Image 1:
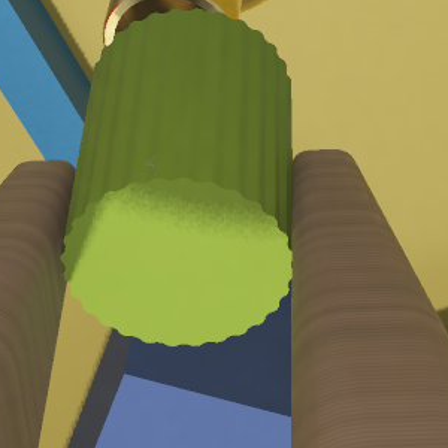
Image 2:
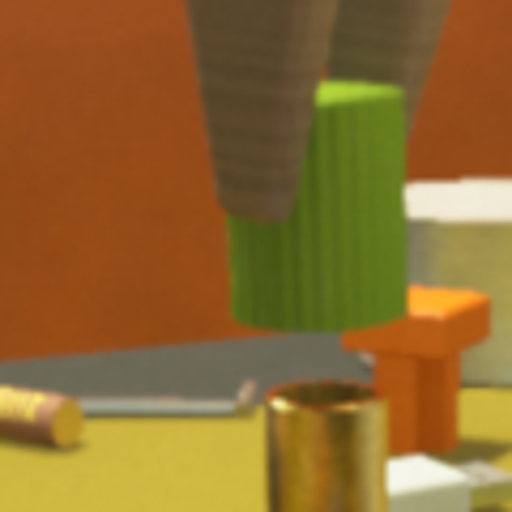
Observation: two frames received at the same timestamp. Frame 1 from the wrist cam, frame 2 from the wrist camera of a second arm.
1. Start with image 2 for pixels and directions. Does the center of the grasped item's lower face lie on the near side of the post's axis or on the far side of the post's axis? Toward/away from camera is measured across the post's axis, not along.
near side

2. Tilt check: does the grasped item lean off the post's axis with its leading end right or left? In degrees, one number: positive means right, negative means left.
1.5

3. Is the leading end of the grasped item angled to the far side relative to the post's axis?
yes

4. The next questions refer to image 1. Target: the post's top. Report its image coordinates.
(168,42)

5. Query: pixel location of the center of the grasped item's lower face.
(191,90)

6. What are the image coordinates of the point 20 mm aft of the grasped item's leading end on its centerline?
(180,232)

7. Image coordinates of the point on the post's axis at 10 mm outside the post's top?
(157,100)

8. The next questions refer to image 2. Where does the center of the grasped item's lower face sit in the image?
(320,312)

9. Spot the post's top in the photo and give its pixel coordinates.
(325,393)

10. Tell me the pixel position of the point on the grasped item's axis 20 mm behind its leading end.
(313,131)

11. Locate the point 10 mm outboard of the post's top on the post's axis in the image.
(325,306)

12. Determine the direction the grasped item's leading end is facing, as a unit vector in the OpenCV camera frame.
[0.02, 0.97, 0.24]

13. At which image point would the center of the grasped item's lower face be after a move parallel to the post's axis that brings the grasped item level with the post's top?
(321,401)

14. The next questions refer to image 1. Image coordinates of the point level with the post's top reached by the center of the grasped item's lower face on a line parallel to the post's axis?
(201,31)

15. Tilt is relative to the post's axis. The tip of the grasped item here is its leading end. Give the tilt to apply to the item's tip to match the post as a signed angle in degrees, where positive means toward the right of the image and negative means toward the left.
+2.8°
